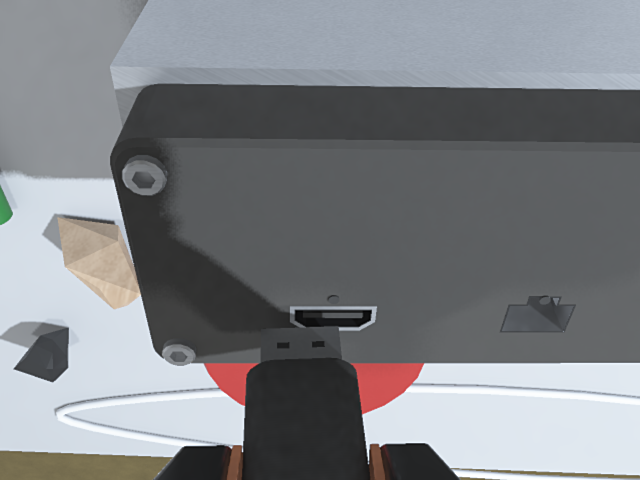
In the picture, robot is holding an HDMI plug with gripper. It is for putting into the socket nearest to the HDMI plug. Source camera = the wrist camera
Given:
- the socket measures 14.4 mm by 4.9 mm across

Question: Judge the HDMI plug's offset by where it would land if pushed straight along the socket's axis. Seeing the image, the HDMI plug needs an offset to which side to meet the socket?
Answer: The right
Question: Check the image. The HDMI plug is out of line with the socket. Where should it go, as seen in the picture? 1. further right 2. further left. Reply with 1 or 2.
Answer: 1
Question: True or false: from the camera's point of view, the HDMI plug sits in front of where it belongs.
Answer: False
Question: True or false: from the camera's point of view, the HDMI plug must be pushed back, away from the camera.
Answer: False
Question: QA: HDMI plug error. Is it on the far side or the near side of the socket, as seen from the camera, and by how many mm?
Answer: Far side, 0.8 mm
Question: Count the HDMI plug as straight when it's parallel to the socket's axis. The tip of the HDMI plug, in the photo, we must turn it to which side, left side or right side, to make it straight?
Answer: right
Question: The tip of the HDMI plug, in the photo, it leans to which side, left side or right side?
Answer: left
